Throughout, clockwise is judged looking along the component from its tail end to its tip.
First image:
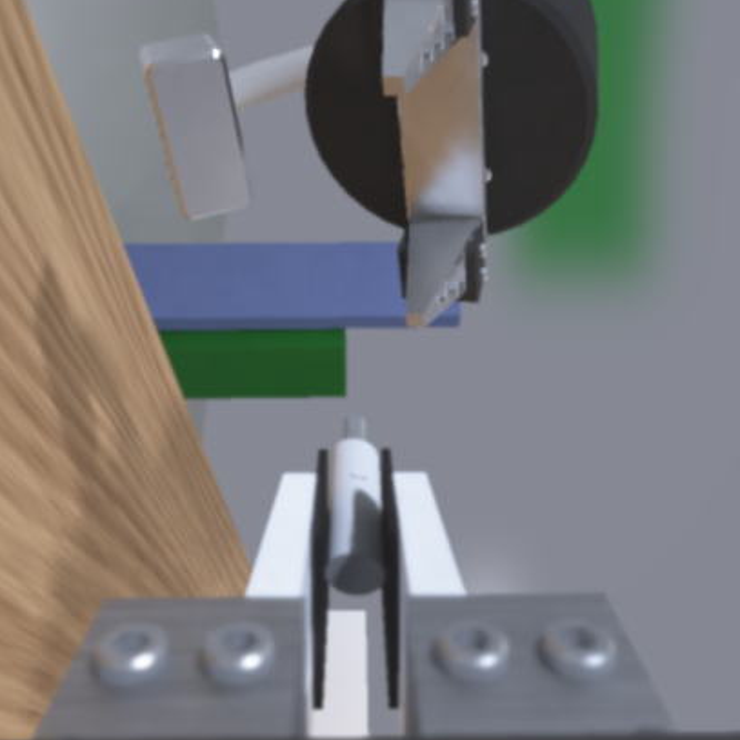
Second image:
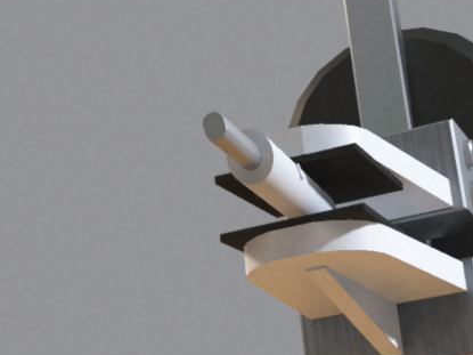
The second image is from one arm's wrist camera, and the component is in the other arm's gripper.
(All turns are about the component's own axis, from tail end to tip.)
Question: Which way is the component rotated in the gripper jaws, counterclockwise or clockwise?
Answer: Clockwise

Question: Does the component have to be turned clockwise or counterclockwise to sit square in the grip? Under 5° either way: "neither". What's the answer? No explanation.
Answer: Counterclockwise
